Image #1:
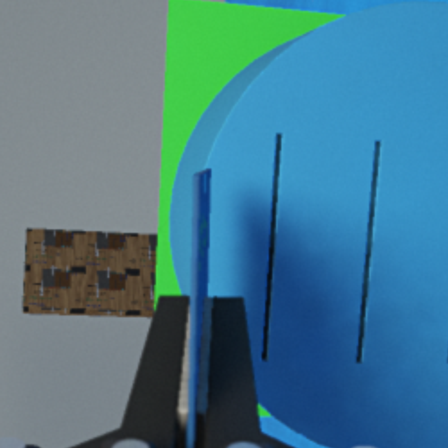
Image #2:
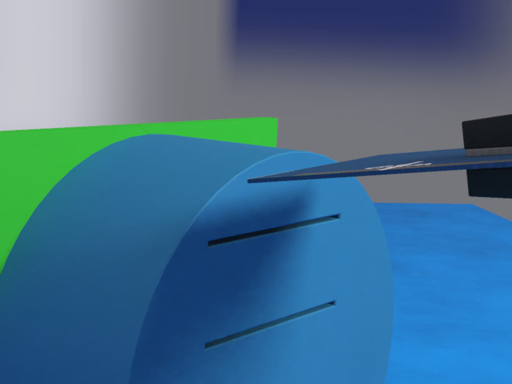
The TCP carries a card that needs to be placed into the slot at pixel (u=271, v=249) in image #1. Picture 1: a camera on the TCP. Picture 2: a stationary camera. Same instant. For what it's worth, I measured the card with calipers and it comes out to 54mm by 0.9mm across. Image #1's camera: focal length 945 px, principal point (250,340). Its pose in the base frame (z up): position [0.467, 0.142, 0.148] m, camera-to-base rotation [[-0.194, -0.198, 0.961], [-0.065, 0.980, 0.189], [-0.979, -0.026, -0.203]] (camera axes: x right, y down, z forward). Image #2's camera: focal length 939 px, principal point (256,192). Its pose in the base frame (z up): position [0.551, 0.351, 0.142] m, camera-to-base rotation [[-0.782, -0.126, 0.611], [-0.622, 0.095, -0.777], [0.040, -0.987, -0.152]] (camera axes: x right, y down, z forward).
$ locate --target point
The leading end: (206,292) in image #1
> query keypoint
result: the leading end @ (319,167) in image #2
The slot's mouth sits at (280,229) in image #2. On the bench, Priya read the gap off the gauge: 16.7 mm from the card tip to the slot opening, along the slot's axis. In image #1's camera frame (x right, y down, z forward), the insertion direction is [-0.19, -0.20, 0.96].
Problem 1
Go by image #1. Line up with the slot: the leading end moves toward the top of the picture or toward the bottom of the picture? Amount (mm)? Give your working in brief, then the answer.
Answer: Leading end at (206,292), slot at (271,249)
Gap along the axis ≈ 16.7 mm
Pushed straight in, it lands at (195,281)
Its miss has a component of 30.1 px toward the bottom of the picture
Scale that way ≈ 4.15 px/mm
Offset = 30.1 / 4.15 = 7.3 mm
So: Up, 7.3 mm

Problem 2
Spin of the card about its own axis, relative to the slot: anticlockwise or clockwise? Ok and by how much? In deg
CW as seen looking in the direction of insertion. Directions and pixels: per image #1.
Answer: Anticlockwise, 2 degrees

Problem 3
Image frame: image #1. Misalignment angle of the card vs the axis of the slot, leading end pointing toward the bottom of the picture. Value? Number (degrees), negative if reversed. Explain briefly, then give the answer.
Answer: Leading end at (206,292)
50 mm back along its center line: (199,332)
If it were straight, that would be at (249,336)
The difference has a component of 4.3 px toward the top of the picture
At about 5.76 px/mm, that's 4.3 / 5.76 = 0.7 mm
Its back end leans asin(0.7 / 50) = 1° that way, so its leading end points toward the bottom of the picture
So: 1

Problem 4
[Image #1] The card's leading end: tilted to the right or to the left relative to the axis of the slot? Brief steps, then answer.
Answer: Leading end at (206,292)
50 mm back along its center line: (199,332)
If it were straight, that would be at (249,336)
The difference has a component of 49.1 px to the left
At about 5.79 px/mm, that's 49.1 / 5.79 = 8.5 mm
Its back end leans asin(8.5 / 50) = 10° that way, so its leading end points to the right
So: Right

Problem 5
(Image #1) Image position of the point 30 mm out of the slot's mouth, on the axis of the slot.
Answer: (302,265)

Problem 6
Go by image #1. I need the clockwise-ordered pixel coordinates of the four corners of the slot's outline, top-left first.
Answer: (277,139), (282,139), (267,355), (262,355)

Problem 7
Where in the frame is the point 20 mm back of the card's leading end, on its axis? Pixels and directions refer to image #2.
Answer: (395,162)

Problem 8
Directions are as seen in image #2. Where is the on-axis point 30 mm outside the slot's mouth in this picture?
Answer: (383,248)

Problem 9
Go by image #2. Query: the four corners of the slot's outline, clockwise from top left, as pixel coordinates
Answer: (212,240), (338,214), (337,219), (212,245)

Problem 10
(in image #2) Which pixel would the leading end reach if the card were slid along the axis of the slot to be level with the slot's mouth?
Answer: (262,160)

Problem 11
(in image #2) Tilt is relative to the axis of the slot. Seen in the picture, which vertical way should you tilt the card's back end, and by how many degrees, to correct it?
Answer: Down, 10°
